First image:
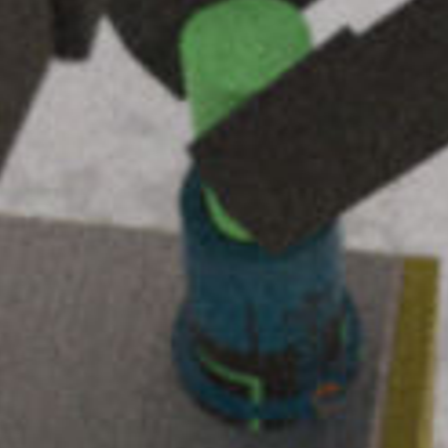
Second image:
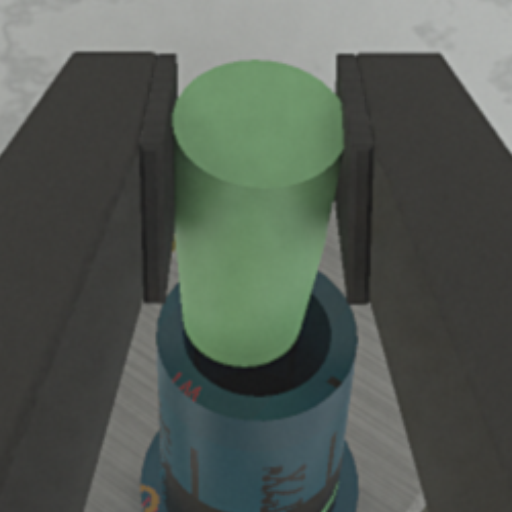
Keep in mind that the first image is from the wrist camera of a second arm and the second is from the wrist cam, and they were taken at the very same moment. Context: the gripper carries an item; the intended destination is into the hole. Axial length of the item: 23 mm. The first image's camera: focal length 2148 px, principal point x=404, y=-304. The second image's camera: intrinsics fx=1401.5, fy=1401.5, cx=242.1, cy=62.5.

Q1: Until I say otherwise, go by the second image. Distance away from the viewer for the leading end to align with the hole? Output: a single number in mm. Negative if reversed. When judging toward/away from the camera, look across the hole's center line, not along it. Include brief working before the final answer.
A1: The second image: leading end at x=242, y=315, hole at x=257, y=332
The first image: leading end at x=258, y=201, hole at x=260, y=195
Let g be the gap along the axis, d the offset away from the second image's camera, and s the offset to the right in the second image
s ≈ -1.3 mm
In the second image it looks 1.2 mm out along the axis: 0.57 g + 0.82 d + 0.01 s = 1.2
In the first image it looks -0.6 mm out along the axis: 0.61 g - 0.31 d + 0.73 s = -0.6
Solving: g = 1.0 mm, d = 0.8 mm
Answer: -0.8
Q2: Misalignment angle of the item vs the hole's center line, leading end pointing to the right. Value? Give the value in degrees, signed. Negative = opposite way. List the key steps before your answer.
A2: Leading end at x=242, y=315
20 mm back along its center line: x=257, y=152
If it were straight, that would be at x=248, y=152
The difference has a component of 9.6 px to the right
At about 14.01 px/mm, that's 9.6 / 14.01 = 0.7 mm
Its tail end leans asin(0.7 / 20) = 2° that way, so its leading end points to the left
Answer: -2
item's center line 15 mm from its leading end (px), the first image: x=251, y=101
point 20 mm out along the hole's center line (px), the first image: x=254, y=64
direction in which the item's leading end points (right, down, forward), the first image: [0.00, 0.79, 0.61]
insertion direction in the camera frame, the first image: [-0.01, 0.77, 0.64]
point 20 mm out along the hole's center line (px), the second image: x=265, y=170
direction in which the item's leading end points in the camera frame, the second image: [-0.06, 0.71, 0.70]
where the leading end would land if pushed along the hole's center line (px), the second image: x=241, y=322
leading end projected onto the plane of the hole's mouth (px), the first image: x=258, y=208
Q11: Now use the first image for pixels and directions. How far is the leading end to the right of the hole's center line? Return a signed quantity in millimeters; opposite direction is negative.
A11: -0.3
